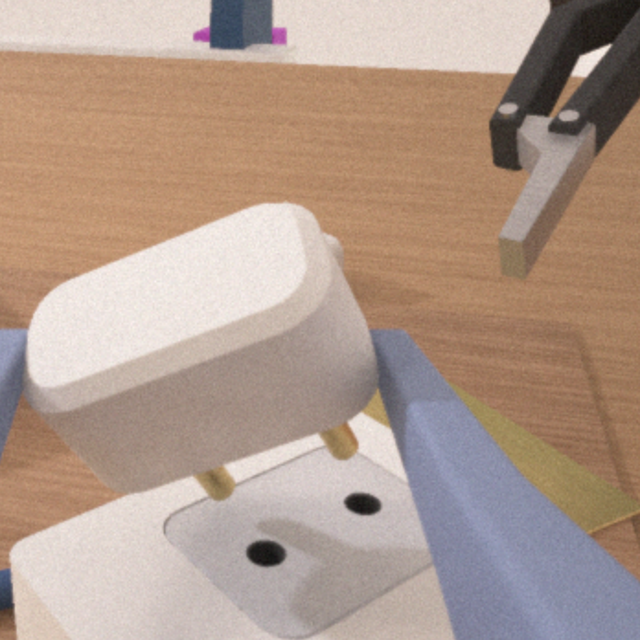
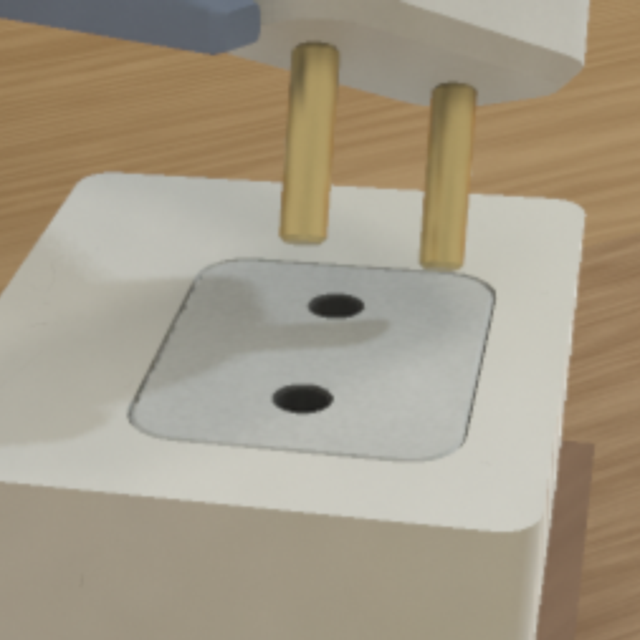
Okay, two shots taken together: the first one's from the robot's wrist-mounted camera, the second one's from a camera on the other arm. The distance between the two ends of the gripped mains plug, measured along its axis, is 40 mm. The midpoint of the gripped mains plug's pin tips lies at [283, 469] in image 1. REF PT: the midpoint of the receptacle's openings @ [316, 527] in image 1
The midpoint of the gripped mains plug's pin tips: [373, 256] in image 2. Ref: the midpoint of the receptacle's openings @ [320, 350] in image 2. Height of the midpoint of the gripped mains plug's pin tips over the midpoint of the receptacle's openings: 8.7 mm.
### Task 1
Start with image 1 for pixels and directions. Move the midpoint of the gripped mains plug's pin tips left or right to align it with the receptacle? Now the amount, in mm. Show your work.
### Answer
Tip at [283, 469], receptacle at [316, 527]
Gap along the axis ≈ 8.7 mm
Pushed straight in, it lands at [281, 519]
Its miss has a component of 35.5 px left
Scale that way ≈ 6.89 px/mm
Offset = 35.5 / 6.89 = 5.2 mm
Answer: Right, 5.2 mm
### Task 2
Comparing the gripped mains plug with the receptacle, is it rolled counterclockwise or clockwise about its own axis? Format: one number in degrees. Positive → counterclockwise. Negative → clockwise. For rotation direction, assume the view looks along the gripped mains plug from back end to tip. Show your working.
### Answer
Across its tip, its midline runs from [210, 493] to [359, 444]
Matched to the receptacle, that would run from [228, 530] to [335, 411]
So it's rolled about 36° clockwise
Answer: -36
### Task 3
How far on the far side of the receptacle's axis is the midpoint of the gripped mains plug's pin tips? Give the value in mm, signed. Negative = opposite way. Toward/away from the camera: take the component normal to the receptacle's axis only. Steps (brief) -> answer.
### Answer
Image 1: tip at [283, 469], receptacle at [316, 527]
Image 2: tip at [373, 256], receptacle at [320, 350]
Let g be the gap along the axis, d the offset away from image 1's camera, and s the offset to the right in image 1
s ≈ -5.2 mm
In image 1 it looks 7.5 mm out along the axis: 0.79 g + 0.61 d + 0.01 s = 7.5
In image 2 it looks 8.7 mm out along the axis: 0.88 g - 0.37 d - 0.29 s = 8.7
Solving: g = 8.7 mm, d = 1.2 mm
Answer: 1.2
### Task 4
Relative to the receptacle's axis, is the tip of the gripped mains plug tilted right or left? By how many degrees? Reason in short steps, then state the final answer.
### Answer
Tip at [283, 469]
30 mm back along its center line: [196, 343]
If it were straight, that would be at [290, 277]
The difference has a component of 85.8 px left
At about 7.8 px/mm, that's 85.8 / 7.8 = 11.0 mm
Its back end leans asin(11.0 / 30) = 22° that way, so its tip points right
Answer: Right, 22°
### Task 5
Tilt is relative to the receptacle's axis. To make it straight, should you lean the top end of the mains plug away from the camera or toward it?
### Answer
away
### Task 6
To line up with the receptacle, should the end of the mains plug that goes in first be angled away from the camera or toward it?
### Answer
toward
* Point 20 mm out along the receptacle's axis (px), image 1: [322, 407]
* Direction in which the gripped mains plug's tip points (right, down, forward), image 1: [0.41, 0.68, 0.61]
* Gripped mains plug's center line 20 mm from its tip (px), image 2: [390, 39]
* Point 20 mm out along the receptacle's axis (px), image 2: [324, 150]
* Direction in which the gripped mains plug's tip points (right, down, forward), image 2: [-0.07, 1.00, 0.06]
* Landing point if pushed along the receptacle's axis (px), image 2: [370, 339]
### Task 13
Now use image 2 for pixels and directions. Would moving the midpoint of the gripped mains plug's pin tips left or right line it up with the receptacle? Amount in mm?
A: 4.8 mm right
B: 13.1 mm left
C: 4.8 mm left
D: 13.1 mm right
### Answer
C
